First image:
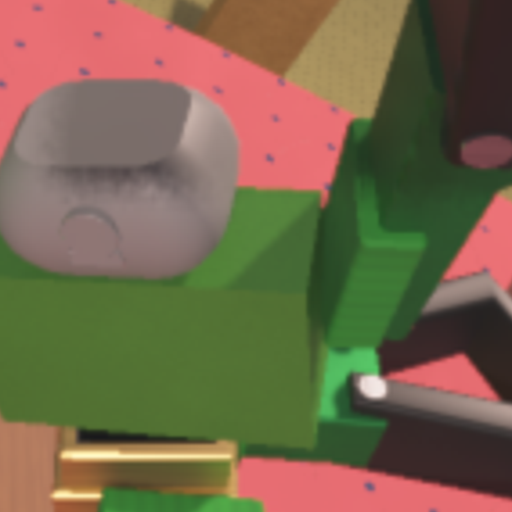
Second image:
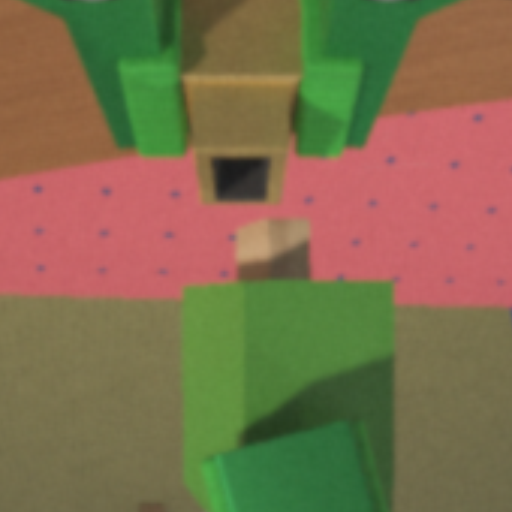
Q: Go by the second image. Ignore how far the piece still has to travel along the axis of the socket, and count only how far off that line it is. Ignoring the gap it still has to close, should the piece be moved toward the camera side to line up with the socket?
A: No

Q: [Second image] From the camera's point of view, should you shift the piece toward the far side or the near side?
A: The far side

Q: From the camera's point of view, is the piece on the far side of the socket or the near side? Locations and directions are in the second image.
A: The near side

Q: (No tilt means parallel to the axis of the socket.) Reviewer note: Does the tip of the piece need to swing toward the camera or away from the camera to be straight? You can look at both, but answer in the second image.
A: The tip needs to swing 9° away from the camera.

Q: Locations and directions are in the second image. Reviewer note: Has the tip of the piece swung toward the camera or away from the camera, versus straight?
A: The tip has swung 9° toward the camera.

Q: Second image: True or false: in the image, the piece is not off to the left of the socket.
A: True

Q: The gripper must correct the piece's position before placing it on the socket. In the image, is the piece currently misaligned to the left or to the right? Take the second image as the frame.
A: To the right
